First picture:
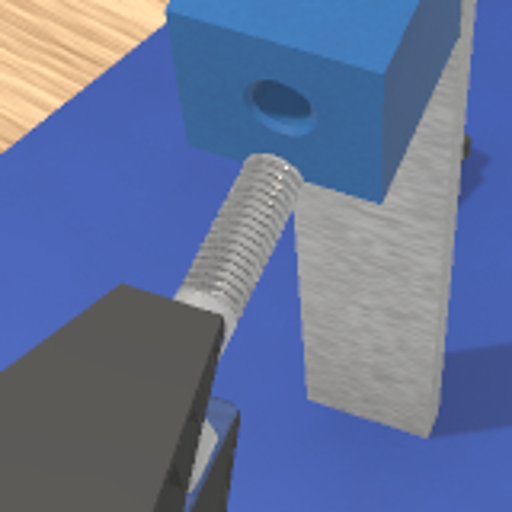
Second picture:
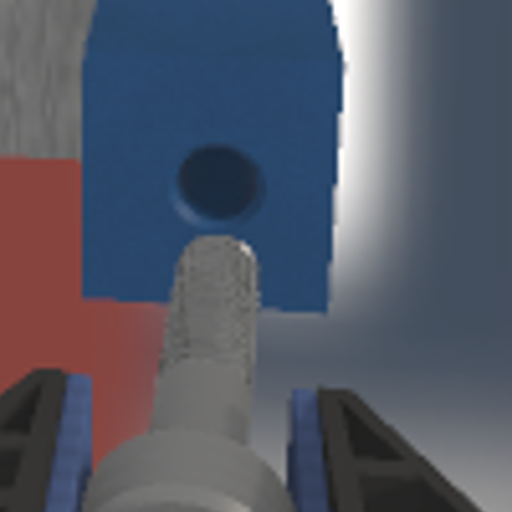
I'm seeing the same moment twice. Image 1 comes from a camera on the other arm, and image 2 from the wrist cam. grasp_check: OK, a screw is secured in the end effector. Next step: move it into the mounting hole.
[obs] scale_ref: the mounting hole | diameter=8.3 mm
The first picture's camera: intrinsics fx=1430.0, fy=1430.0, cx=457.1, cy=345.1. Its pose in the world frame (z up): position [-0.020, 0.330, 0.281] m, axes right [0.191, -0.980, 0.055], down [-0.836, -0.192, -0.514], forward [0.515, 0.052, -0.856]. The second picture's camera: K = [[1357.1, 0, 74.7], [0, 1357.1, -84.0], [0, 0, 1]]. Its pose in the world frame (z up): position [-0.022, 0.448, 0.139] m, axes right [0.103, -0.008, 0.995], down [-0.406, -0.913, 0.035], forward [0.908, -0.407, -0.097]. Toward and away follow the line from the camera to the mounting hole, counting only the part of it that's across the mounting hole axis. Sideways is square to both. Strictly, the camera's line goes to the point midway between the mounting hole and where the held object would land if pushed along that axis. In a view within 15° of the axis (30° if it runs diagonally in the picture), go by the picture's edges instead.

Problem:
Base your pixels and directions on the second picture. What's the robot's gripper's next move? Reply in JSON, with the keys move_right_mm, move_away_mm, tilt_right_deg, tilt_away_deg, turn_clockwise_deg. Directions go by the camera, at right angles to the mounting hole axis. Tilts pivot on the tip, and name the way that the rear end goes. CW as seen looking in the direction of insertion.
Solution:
{"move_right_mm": -0.2, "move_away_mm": -3.5, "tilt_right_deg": 3, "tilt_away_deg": 1, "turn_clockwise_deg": 0}
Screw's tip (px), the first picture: (275, 172)
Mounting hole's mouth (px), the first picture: (279, 108)
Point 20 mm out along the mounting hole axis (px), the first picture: (215, 229)
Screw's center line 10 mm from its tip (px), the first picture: (242, 237)
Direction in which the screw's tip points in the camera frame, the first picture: [0.33, -0.83, 0.45]
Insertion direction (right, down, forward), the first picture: [0.32, -0.80, 0.50]
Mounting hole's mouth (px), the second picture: (216, 187)
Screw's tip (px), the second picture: (218, 269)
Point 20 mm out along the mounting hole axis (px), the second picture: (215, 295)
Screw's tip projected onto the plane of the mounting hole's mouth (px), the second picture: (218, 218)
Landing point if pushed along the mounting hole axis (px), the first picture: (305, 114)
